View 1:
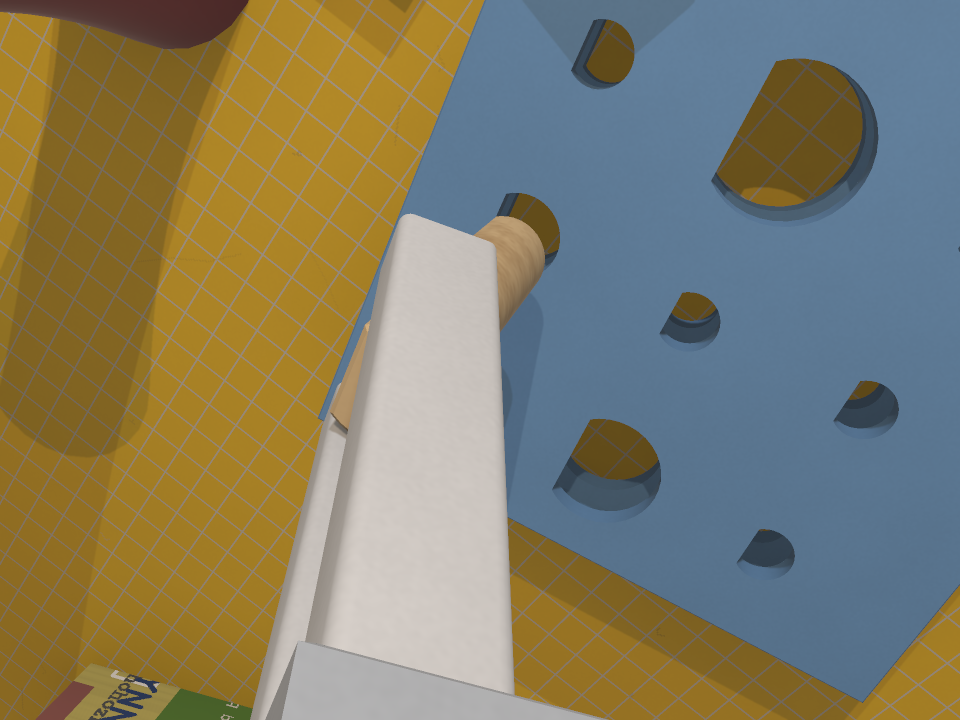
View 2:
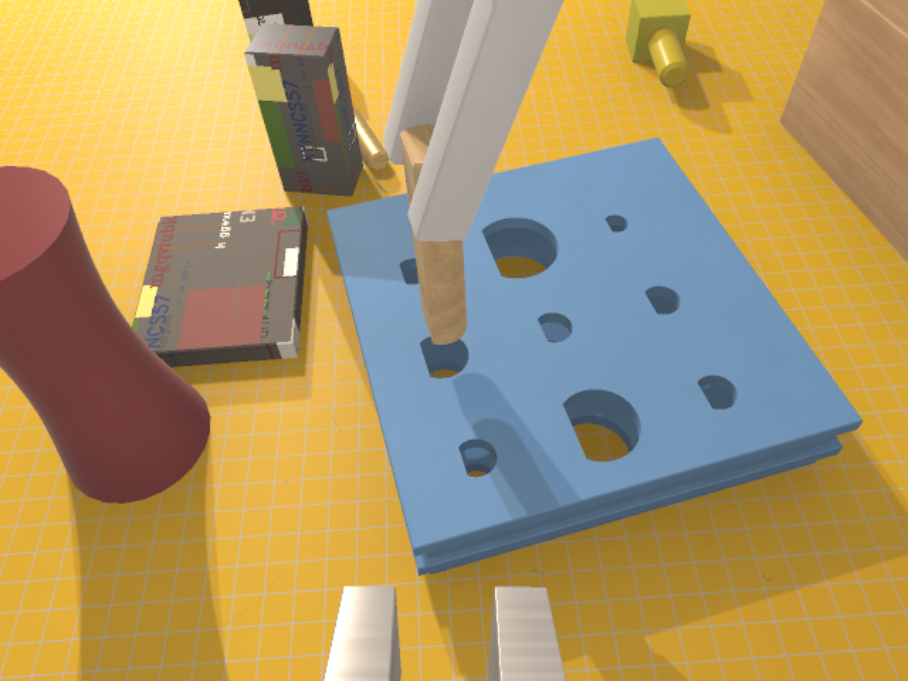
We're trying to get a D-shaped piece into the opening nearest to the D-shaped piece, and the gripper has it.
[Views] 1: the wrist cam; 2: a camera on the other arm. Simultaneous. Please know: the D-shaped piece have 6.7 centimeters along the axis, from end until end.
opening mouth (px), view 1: [516, 236]
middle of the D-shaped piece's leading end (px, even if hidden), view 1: [504, 256]
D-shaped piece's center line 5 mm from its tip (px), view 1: [498, 263]
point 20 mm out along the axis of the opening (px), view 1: [493, 260]
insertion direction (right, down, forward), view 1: [0.24, -0.33, 0.91]
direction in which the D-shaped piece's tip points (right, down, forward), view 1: [0.25, -0.33, 0.91]
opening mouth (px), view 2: [441, 355]
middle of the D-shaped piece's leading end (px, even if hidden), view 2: [441, 325]
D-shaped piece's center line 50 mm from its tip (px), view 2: [429, 200]
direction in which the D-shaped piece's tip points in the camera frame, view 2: [0.05, 0.60, 0.80]
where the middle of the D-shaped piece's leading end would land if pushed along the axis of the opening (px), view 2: [444, 354]
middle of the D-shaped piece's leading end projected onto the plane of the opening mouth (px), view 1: [521, 239]
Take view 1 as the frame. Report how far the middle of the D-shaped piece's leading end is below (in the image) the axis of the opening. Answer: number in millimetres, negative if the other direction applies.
0.4
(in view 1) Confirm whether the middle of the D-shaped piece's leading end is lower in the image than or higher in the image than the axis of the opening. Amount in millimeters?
lower, 0.4 mm
